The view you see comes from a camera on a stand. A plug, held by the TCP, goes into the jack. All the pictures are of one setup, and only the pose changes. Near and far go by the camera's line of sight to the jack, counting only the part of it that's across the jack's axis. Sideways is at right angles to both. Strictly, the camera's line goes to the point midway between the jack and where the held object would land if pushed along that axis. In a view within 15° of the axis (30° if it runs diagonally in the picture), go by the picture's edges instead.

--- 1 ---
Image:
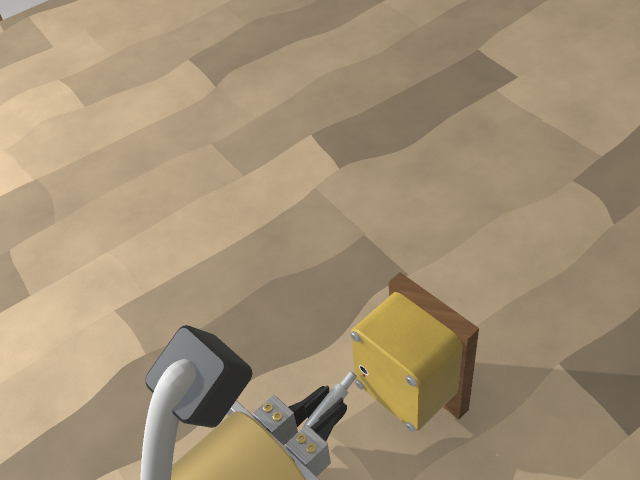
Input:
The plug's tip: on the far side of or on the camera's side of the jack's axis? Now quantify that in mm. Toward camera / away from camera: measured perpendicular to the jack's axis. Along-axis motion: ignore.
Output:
far side, 9.6 mm

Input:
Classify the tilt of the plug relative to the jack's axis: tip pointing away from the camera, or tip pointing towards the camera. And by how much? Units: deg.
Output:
towards, 10 deg

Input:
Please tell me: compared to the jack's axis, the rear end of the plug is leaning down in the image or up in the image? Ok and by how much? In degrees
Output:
down, 9 deg

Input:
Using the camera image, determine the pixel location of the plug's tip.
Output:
(353, 373)

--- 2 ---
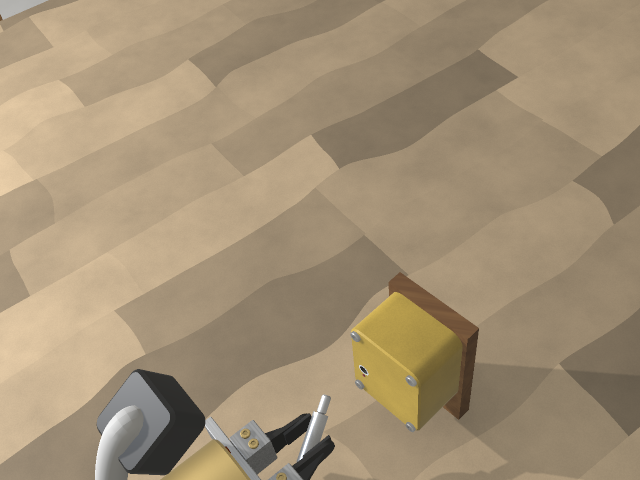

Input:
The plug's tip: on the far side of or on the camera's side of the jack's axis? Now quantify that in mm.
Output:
far side, 1.4 mm

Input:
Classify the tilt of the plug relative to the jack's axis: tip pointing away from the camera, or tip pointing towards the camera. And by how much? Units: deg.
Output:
towards, 17 deg

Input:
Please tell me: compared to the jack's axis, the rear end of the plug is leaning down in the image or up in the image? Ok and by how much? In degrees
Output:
down, 29 deg

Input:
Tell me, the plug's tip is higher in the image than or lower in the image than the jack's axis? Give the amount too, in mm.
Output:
higher, 3.6 mm

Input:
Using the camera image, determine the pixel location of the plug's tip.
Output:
(327, 395)

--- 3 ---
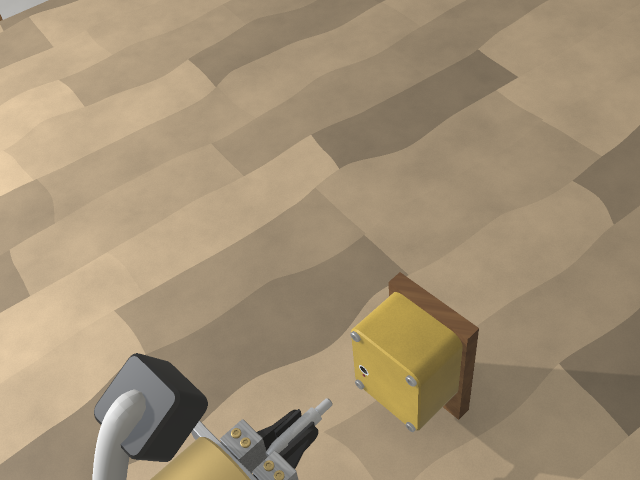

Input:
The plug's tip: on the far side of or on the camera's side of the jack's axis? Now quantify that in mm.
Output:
0.0 mm

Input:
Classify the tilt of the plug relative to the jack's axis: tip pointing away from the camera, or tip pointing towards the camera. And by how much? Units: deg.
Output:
0 deg

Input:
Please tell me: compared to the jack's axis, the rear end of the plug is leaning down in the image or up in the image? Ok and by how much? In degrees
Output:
0 deg

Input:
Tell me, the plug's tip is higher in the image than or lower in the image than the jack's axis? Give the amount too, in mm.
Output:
0.0 mm

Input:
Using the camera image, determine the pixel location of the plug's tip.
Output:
(330, 401)

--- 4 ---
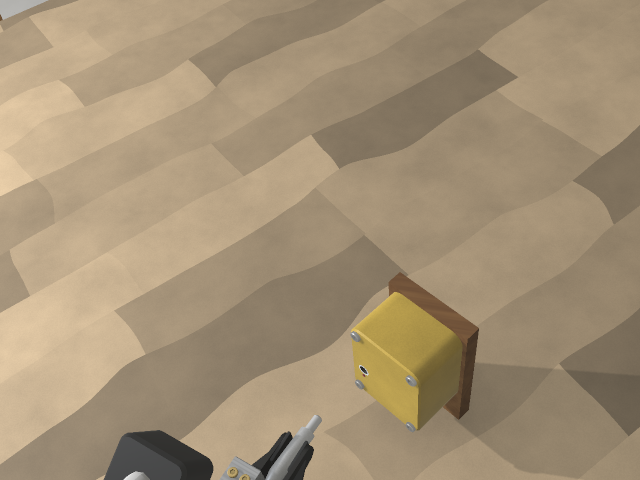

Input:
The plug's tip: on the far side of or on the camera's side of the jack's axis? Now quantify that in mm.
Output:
camera's side, 1.2 mm

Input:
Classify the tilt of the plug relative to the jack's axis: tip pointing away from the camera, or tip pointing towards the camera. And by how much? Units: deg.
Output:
away, 5 deg

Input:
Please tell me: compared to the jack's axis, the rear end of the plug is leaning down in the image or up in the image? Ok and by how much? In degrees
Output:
down, 10 deg

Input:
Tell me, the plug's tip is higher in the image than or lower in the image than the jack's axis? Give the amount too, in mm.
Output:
lower, 2.4 mm

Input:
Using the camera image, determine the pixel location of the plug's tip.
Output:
(318, 417)

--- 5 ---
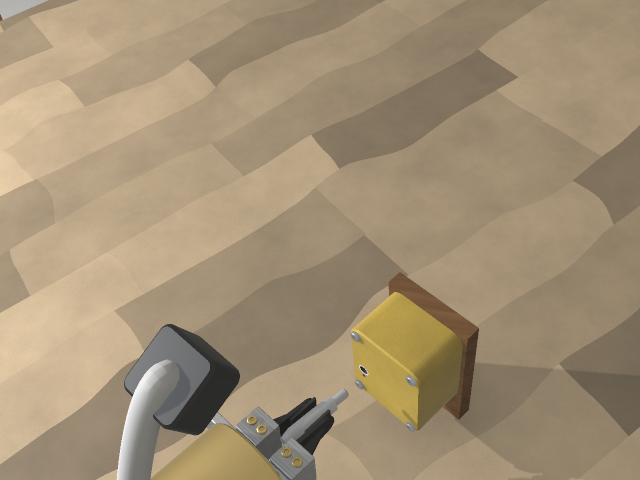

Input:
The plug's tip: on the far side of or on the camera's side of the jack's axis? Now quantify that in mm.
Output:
camera's side, 5.5 mm

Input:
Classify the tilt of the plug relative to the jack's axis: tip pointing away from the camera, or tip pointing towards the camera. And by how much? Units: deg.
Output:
away, 5 deg

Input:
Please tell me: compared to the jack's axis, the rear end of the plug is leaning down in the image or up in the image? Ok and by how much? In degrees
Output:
up, 3 deg

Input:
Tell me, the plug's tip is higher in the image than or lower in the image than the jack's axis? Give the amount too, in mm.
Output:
lower, 2.5 mm

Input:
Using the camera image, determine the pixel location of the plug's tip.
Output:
(346, 392)

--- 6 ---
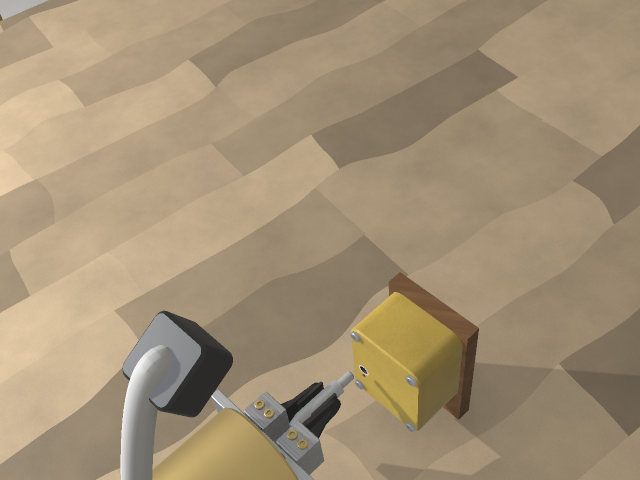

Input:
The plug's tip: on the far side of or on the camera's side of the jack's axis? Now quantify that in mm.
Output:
camera's side, 2.6 mm

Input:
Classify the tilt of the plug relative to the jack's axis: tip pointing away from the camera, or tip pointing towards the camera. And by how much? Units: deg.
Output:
0 deg

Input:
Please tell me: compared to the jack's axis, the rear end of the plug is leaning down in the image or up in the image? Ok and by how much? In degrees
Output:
0 deg

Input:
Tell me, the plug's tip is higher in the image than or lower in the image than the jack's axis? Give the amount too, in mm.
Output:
higher, 2.9 mm

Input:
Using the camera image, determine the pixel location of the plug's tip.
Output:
(351, 374)

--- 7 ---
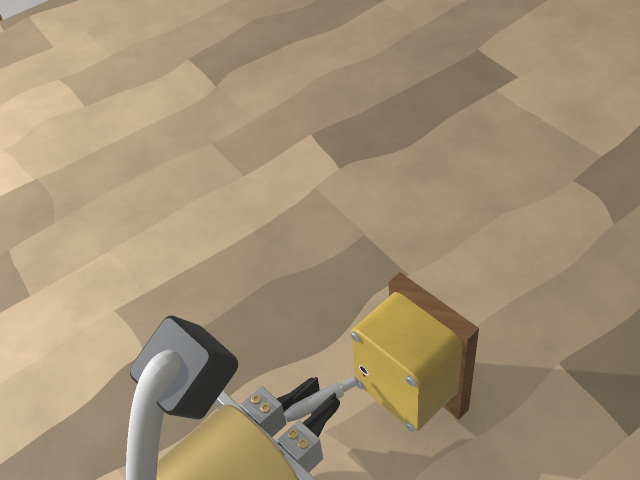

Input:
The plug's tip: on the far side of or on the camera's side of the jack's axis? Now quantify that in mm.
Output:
far side, 4.1 mm

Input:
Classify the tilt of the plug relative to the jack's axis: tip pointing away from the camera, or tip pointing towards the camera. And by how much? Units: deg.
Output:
towards, 7 deg

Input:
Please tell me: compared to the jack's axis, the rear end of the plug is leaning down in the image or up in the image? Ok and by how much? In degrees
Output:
up, 14 deg

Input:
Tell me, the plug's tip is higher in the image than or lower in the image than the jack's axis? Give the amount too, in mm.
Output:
lower, 1.5 mm

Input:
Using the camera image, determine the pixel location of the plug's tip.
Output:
(356, 380)

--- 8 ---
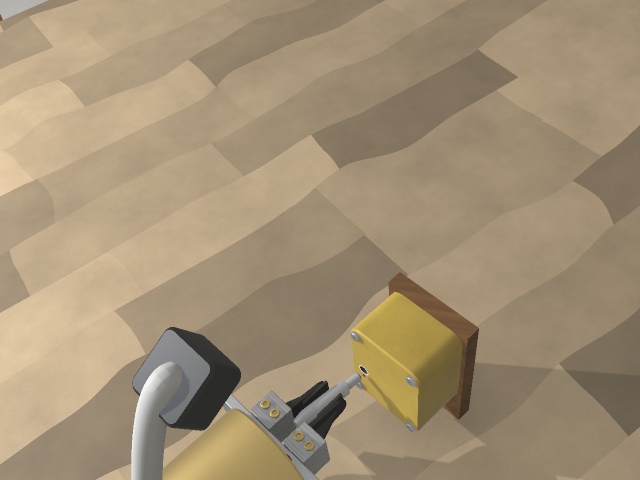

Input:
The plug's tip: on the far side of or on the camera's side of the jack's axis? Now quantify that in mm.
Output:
far side, 1.8 mm

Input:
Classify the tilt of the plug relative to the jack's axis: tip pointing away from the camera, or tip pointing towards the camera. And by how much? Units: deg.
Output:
towards, 4 deg

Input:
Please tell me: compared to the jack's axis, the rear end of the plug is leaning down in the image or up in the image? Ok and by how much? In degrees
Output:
up, 5 deg

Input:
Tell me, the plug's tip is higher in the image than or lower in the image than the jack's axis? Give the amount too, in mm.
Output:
lower, 0.8 mm

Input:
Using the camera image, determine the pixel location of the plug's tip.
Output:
(359, 376)
